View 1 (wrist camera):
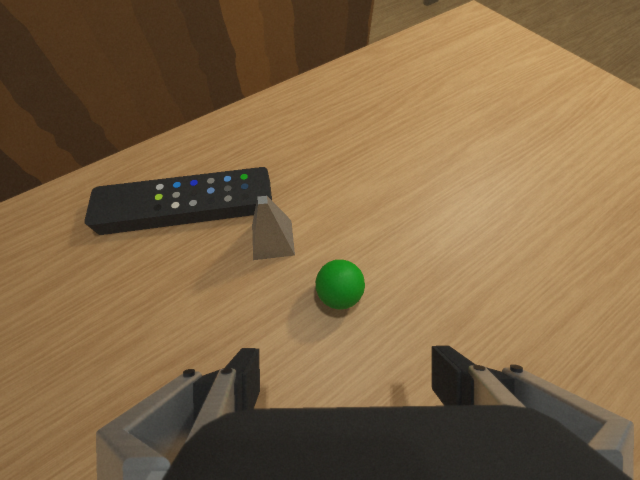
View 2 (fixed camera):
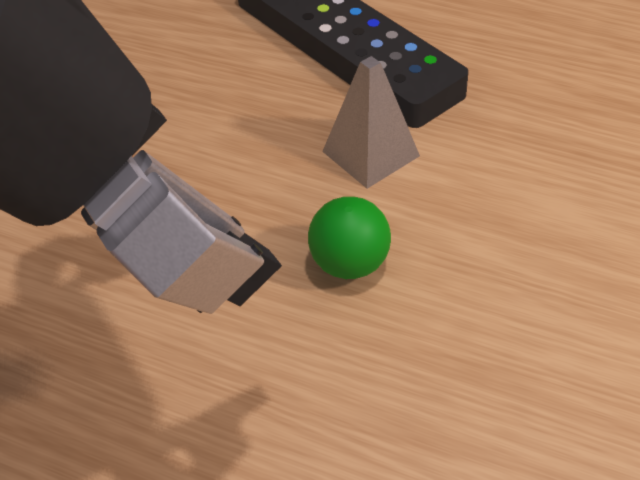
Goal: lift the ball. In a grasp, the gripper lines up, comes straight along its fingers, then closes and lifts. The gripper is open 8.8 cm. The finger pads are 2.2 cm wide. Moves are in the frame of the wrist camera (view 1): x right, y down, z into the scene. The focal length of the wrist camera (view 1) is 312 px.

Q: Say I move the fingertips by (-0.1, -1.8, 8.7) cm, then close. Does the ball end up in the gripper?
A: Yes.

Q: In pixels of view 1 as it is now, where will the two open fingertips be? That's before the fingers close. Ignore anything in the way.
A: (279, 300) and (390, 299)

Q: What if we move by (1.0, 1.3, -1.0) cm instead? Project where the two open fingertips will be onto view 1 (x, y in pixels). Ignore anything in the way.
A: (277, 405) and (460, 402)
